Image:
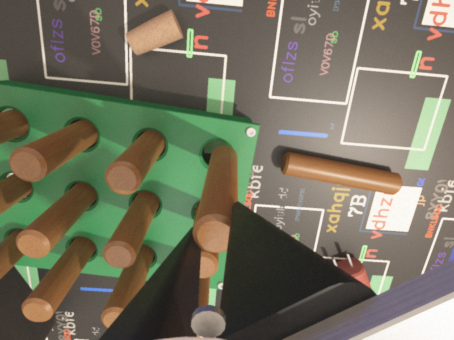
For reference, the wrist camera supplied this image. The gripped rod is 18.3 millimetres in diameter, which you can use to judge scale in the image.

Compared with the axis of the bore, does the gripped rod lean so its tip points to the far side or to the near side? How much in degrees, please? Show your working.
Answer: If it were straight, the gripped rod would be seen about 18° from end-on
It's seen about 19° from end-on
Its back end leans 19 - 18 = 1° to the far side, so its tip points to the near side
=> 1 degree to the near side

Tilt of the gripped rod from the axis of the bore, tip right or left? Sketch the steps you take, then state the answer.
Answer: Tip at (224,157)
50 mm back along its center line: (220,188)
If it were straight, that would be at (224,186)
The difference has a component of 3.9 px left
At about 1.88 px/mm, that's 3.9 / 1.88 = 2.1 mm
Its back end leans asin(2.1 / 50) = 2° that way, so its tip points right
=> Right

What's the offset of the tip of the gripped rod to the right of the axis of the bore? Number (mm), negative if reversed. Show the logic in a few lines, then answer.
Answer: Tip at (224,157), bore at (216,155)
Gap along the axis ≈ 7.0 mm
Pushed straight in, it lands at (224,154)
Its miss has a component of 7.7 px right
Scale that way ≈ 1.42 px/mm
Offset = 7.7 / 1.42 = 5.4 mm
=> 5.4

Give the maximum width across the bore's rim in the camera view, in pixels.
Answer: 30

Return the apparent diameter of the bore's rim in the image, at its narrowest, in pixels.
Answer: 28

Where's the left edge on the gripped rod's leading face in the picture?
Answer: (214,156)

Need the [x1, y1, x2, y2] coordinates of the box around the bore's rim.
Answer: [201, 140, 231, 169]

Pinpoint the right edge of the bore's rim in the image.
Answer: (231,155)

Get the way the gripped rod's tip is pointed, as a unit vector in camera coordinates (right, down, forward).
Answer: [0.03, -0.36, 0.93]
